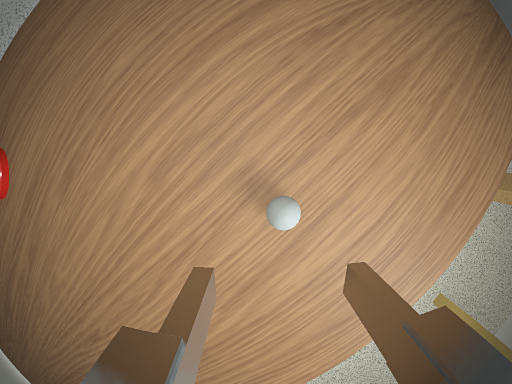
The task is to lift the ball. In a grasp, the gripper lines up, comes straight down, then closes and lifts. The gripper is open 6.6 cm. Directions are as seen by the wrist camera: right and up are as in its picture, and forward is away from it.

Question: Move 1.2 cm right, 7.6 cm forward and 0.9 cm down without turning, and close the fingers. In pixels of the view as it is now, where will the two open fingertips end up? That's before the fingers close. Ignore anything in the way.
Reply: [245, 256] and [323, 254]

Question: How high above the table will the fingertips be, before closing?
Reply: 3.4 cm

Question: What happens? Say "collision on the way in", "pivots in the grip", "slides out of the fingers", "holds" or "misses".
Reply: misses

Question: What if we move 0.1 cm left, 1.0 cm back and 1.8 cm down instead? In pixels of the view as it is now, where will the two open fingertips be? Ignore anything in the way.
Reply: [211, 321] and [344, 315]

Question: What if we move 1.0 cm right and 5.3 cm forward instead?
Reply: [241, 254] and [330, 251]

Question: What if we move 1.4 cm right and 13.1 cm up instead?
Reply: [244, 37] and [356, 47]

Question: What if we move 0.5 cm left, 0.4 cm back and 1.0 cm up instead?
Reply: [203, 266] and [340, 263]

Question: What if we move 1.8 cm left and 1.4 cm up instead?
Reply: [178, 254] and [312, 254]

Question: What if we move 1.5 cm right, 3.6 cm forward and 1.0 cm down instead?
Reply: [248, 276] and [343, 271]

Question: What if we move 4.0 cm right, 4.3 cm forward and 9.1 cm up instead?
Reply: [285, 124] and [371, 129]

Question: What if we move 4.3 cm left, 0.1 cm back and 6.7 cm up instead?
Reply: [134, 150] and [261, 145]
